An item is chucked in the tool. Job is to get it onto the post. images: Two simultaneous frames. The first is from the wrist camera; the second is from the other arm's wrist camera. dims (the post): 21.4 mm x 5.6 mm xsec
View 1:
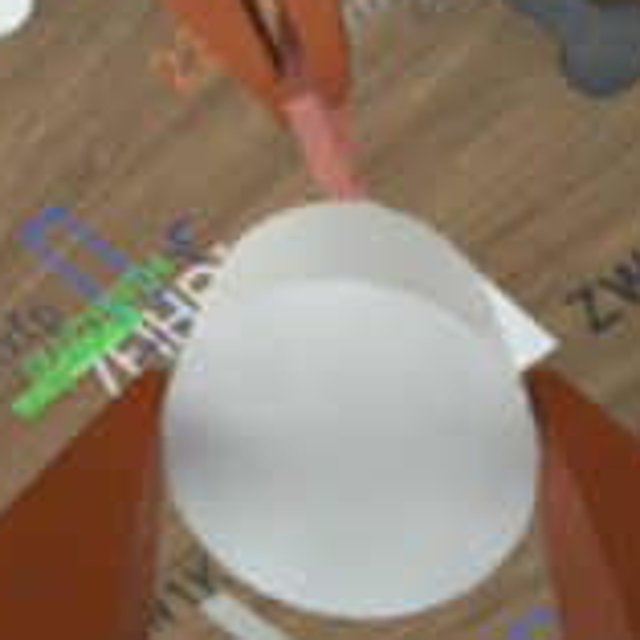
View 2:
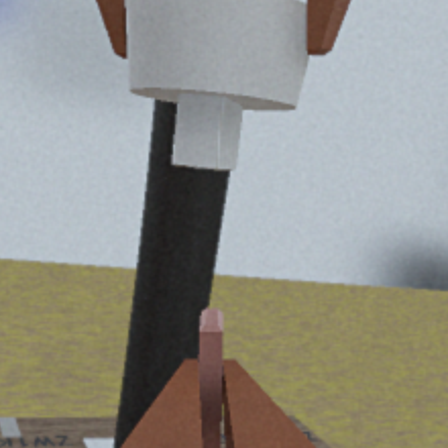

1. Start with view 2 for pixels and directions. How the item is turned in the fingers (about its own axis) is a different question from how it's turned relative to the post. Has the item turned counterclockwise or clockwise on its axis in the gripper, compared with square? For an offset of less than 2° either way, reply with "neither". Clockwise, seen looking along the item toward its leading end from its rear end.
counterclockwise

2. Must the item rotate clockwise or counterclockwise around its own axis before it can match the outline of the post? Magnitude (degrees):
11.3° counterclockwise

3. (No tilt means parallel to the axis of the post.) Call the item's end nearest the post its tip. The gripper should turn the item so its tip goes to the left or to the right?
So the tip goes to the right.

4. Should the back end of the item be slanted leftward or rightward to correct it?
It should be slanted leftward.

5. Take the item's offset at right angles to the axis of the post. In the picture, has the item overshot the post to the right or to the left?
It has overshot to the left.

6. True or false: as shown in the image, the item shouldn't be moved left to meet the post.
True
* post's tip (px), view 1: (324, 157)
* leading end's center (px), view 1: (352, 280)
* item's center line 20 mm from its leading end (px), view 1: (351, 372)
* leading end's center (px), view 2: (205, 167)
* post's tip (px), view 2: (211, 316)
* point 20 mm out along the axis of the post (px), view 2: (213, 236)
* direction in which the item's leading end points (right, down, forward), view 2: [-0.10, 0.98, 0.16]
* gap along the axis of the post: 36.5 mm
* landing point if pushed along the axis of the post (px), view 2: (203, 315)
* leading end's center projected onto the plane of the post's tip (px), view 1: (336, 152)

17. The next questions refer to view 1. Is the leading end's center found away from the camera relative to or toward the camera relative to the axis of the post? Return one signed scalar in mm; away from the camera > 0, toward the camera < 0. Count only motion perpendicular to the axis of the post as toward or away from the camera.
-0.5
